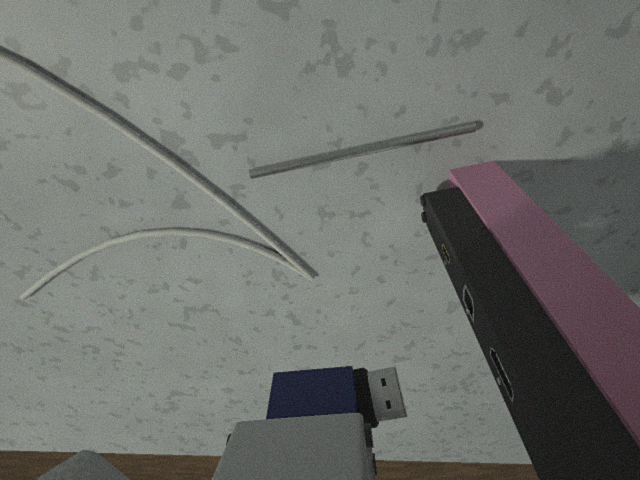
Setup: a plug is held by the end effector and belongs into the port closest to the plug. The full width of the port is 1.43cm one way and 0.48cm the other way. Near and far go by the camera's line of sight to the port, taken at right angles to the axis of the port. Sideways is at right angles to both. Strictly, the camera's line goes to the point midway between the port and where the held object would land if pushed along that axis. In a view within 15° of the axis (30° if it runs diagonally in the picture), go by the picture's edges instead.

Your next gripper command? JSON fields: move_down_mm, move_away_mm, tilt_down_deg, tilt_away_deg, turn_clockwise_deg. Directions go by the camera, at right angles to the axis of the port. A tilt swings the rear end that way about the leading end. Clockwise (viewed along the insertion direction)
{"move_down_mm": -2.0, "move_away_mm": -1.5, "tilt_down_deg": -3, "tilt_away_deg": -6, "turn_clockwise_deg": -25}
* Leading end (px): (401, 390)
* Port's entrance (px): (501, 371)
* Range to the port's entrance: 11.6 cm
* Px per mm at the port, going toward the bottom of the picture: 3.9
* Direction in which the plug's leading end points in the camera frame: [0.94, -0.27, -0.21]
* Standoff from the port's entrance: 29.0 mm
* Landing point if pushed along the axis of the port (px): (502, 379)
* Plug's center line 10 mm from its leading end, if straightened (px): (367, 394)
